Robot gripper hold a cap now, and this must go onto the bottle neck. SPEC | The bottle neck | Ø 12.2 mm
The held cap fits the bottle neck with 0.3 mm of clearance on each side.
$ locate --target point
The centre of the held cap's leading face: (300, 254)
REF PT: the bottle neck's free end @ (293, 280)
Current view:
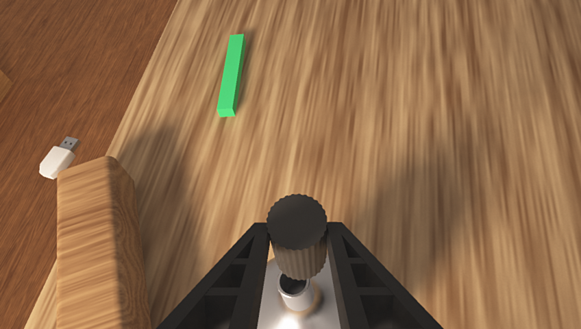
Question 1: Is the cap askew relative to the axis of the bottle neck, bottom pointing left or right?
left
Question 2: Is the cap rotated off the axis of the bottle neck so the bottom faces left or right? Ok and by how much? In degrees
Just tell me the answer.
left, 3°
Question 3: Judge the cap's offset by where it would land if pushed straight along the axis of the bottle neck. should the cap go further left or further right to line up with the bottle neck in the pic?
further left
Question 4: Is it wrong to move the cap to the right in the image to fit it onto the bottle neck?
Yes
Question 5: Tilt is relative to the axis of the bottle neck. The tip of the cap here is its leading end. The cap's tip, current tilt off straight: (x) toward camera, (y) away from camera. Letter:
y
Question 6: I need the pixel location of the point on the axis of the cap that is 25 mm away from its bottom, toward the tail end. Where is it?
(297, 224)
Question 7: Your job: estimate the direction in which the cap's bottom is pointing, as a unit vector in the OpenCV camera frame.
[0.06, 0.51, 0.86]
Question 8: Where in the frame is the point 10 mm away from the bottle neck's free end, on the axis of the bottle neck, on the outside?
(289, 271)
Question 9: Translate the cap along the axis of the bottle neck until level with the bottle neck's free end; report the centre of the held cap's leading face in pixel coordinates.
(308, 279)
